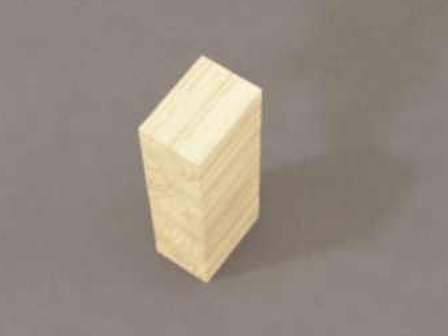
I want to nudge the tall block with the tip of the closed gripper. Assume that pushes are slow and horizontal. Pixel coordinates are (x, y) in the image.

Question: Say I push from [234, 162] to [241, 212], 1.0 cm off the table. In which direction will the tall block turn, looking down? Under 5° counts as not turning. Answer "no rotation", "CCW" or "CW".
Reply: CW
